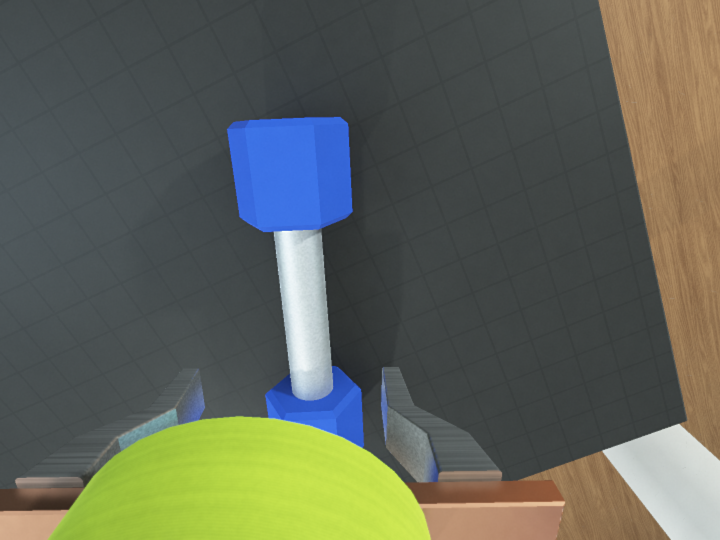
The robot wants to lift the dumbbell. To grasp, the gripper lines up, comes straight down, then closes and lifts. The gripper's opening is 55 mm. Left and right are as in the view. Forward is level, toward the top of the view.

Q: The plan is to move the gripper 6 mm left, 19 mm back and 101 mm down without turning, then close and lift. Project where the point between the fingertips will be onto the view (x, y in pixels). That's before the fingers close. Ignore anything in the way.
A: (307, 306)

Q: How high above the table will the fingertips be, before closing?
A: 20 mm

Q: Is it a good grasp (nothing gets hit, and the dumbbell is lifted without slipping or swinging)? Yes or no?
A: Yes

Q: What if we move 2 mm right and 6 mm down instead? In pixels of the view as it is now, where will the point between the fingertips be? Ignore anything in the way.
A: (301, 377)

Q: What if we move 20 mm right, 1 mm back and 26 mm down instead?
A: (355, 346)
